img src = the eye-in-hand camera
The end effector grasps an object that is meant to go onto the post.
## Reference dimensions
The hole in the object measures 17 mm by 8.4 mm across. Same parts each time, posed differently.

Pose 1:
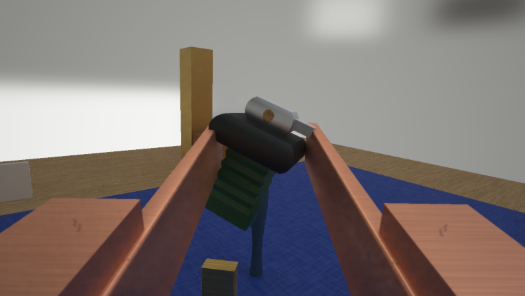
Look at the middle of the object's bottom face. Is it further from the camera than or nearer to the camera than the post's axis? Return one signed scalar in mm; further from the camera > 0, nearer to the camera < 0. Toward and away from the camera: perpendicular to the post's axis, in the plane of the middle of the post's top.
-1
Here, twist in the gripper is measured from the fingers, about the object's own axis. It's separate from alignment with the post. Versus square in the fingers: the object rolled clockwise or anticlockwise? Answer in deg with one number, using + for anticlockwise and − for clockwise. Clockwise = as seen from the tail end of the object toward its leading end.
-19
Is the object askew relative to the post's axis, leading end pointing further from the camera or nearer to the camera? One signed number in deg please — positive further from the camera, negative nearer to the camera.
7
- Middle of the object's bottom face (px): (230,214)

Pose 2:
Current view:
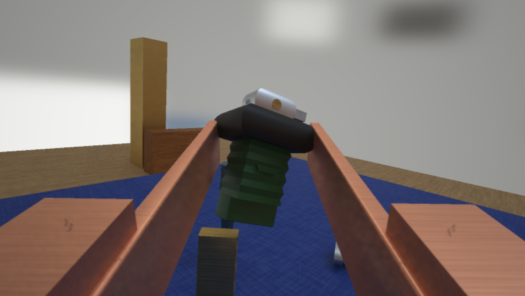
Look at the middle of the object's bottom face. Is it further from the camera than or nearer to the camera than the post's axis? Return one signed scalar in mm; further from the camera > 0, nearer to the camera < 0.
-2
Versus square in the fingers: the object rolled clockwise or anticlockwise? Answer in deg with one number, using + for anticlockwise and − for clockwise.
29
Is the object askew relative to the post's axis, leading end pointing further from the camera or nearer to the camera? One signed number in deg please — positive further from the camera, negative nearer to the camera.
-18
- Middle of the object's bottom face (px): (244,220)

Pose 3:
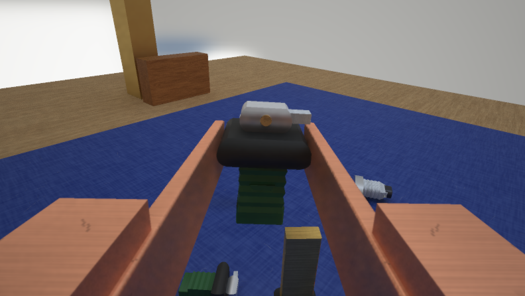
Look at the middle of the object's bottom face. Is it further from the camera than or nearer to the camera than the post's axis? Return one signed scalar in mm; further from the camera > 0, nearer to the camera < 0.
8
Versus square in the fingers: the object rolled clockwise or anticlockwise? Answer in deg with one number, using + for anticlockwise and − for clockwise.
1
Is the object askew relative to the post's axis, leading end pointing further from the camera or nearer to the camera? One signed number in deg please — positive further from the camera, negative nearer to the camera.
-4
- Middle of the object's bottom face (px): (259,215)

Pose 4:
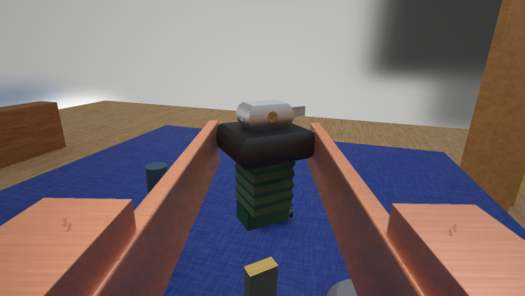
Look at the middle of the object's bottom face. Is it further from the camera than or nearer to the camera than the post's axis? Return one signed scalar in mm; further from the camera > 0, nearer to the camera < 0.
0
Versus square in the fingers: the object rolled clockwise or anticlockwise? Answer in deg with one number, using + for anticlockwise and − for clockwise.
28
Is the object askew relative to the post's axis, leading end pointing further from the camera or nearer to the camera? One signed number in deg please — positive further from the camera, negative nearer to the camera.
0
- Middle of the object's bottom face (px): (262,217)

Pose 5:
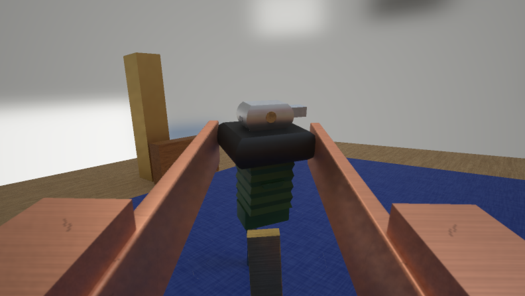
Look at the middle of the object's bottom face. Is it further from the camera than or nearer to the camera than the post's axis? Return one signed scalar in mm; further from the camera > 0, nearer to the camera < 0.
-3
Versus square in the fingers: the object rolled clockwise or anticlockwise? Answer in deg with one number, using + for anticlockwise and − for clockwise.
23
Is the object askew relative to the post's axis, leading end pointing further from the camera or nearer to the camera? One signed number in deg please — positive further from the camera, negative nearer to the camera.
8
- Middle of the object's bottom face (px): (262,217)

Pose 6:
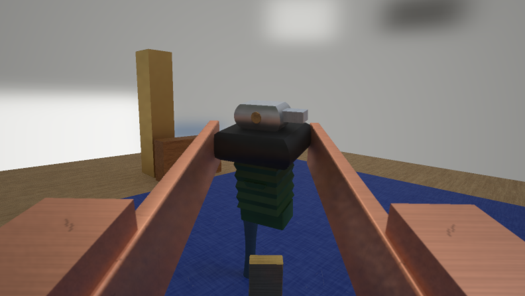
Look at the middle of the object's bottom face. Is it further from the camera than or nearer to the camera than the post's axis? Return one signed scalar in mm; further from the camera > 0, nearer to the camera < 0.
3
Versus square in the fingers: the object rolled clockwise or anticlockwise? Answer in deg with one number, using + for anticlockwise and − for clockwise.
-26
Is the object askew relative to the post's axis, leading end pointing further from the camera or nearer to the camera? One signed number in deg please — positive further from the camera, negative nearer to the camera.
9
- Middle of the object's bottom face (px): (267,217)

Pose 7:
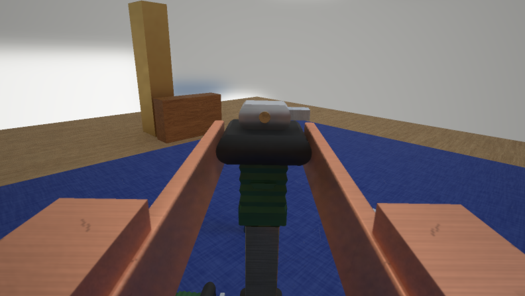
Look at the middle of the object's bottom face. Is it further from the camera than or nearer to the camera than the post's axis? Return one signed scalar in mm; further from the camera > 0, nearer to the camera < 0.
0
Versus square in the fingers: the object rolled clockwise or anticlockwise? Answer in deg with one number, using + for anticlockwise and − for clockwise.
0
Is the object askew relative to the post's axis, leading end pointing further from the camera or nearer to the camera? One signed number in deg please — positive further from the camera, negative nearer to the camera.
0
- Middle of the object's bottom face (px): (262,217)

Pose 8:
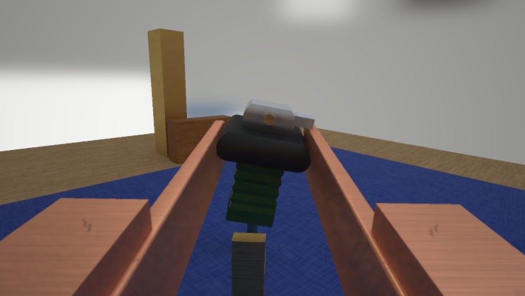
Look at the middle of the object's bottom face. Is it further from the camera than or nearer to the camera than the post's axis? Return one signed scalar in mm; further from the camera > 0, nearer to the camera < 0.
2
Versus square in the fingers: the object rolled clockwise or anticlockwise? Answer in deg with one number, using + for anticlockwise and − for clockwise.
-1
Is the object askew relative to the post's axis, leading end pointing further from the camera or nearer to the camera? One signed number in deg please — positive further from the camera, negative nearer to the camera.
7
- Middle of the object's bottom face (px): (249,215)
